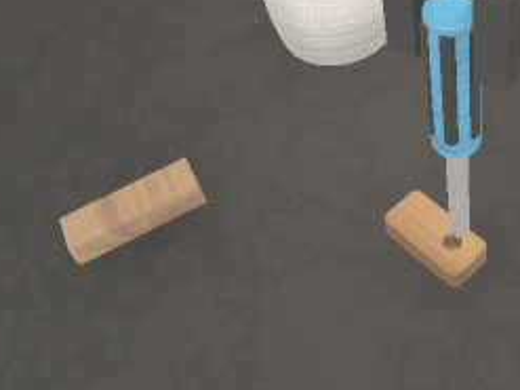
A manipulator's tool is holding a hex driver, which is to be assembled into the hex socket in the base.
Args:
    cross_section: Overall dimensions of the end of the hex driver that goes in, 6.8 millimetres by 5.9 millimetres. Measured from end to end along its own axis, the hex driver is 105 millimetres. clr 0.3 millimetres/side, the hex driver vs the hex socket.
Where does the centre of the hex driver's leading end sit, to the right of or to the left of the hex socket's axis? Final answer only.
Right
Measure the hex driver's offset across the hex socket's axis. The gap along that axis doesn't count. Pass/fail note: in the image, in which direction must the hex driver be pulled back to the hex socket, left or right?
Left
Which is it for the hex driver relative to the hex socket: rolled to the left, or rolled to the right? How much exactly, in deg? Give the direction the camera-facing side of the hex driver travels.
Can't tell exactly from this view: probably between 12° left and 19° right. A closer look or another angle would help.
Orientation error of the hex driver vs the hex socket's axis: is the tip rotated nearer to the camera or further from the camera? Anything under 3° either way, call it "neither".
neither
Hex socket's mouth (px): (452, 241)
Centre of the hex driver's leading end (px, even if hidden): (460, 230)
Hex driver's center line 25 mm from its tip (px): (458, 190)
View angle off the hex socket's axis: 31°
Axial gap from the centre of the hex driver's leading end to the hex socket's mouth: 12.2 mm
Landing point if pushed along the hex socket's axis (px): (461, 248)
